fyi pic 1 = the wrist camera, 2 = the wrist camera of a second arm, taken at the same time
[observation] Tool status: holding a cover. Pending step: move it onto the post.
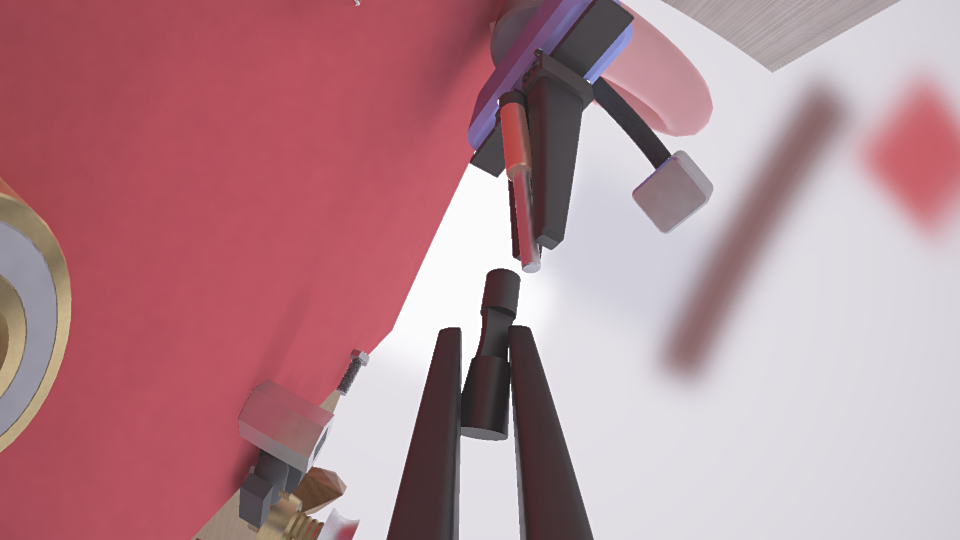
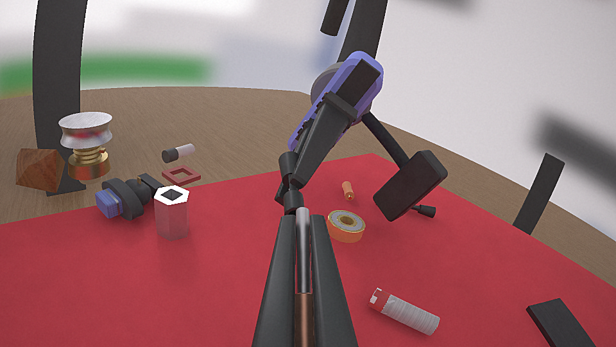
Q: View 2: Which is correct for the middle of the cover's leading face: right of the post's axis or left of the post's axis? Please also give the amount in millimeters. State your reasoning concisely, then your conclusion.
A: Leading end at (294, 215), post at (302, 210)
Gap along the axis ≈ 3.2 mm
Pushed straight on, it lands at (294, 220)
Its miss has a component of 7.7 px left
Scale that way ≈ 2.12 px/mm
Offset = 7.7 / 2.12 = 3.6 mm
Answer: left, 3.6 mm

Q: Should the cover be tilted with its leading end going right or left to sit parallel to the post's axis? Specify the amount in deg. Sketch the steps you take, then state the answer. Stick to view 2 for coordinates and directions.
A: Leading end at (294, 215)
30 mm back along its center line: (291, 177)
If it were straight, that would be at (295, 171)
The difference has a component of 3.9 px left
At about 1.76 px/mm, that's 3.9 / 1.76 = 2.2 mm
Its tail end leans asin(2.2 / 30) = 4° that way, so its leading end points right
Answer: left, 4 deg

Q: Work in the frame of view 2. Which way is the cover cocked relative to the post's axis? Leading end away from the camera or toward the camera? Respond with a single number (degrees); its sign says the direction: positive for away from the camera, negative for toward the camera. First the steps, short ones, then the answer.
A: Leading end at (294, 215)
30 mm back along its center line: (291, 177)
If it were straight, that would be at (295, 171)
The difference has a component of 5.6 px away from the camera
At about 1.23 px/mm, that's 5.6 / 1.23 = 4.6 mm
Its tail end leans asin(4.6 / 30) = 9° that way, so its leading end points toward the camera
Answer: -9

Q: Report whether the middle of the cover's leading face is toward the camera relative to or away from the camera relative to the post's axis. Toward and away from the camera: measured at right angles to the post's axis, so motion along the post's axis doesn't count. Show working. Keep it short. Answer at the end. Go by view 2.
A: View 2: leading end at (294, 215), post at (302, 210)
View 1: leading end at (503, 277), post at (531, 269)
Let g be the gap along the axis, d the offset away from view 2's camera, and s the offset to the right in view 2
s ≈ -3.6 mm
In view 2 it looks -2.2 mm out along the axis: 0.8 g - 0.6 d - 0.01 s = -2.2
In view 1 it looks -8.6 mm across the axis (right is positive): -0.79 d + 0.61 s = -8.6
Solving: g = 3.3 mm, d = 8.1 mm
Answer: away

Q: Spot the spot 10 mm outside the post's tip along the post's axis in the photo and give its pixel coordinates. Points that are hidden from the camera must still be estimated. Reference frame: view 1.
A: (534, 297)

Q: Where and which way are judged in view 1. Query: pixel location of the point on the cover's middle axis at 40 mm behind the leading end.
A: (483, 407)

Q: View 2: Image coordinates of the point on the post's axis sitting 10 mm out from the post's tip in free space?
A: (302, 193)

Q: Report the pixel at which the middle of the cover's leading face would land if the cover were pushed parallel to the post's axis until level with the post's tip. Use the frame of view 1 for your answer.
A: (503, 268)

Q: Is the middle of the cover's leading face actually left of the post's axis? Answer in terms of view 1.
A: yes

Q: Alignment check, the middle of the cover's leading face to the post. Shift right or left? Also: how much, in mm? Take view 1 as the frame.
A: right, 8.6 mm
